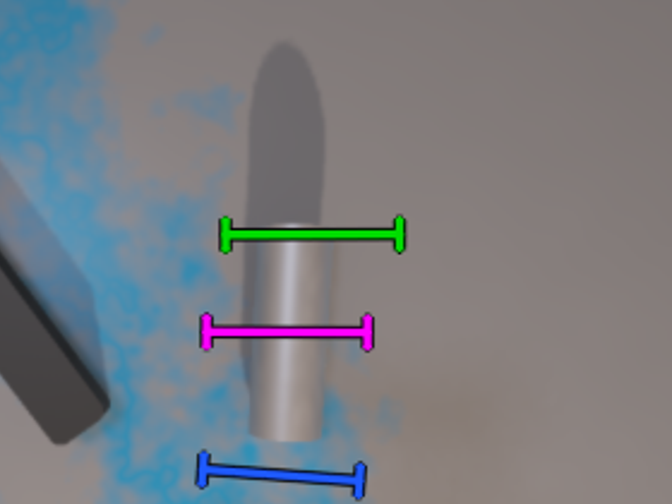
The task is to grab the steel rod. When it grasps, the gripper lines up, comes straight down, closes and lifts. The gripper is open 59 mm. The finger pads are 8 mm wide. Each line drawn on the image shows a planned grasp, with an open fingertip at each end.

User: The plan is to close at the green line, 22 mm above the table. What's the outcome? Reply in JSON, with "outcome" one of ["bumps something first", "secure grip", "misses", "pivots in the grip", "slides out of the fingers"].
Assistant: {"outcome": "slides out of the fingers"}
